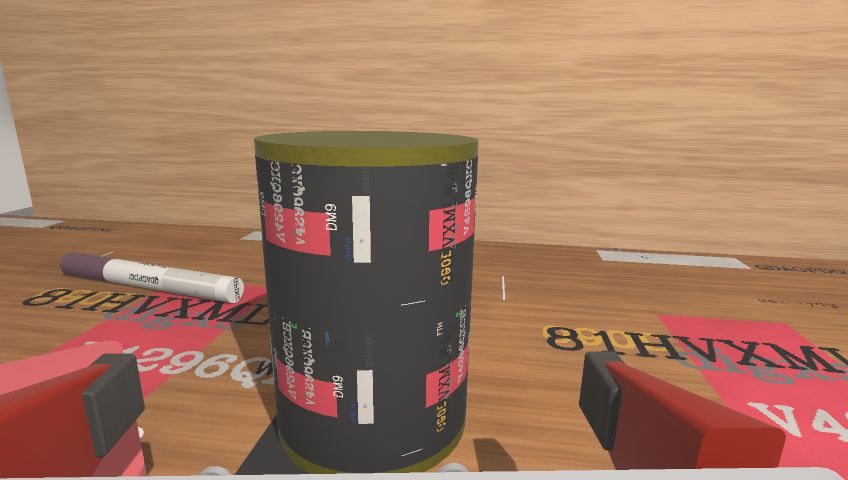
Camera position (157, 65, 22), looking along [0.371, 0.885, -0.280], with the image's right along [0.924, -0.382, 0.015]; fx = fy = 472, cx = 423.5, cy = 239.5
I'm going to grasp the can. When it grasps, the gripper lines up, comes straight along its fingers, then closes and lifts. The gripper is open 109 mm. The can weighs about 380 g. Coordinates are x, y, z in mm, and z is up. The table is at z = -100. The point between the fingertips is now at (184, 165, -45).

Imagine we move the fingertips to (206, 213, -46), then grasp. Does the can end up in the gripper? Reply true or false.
true

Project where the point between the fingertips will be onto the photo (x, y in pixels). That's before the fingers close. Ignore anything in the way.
(389, 299)

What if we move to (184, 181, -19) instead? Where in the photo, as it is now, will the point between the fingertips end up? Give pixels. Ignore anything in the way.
(346, 263)

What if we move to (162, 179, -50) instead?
(269, 385)

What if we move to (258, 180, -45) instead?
(568, 312)

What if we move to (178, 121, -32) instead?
(406, 465)

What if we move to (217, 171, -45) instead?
(471, 345)

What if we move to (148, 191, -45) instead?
(212, 356)

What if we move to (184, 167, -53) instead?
(366, 402)
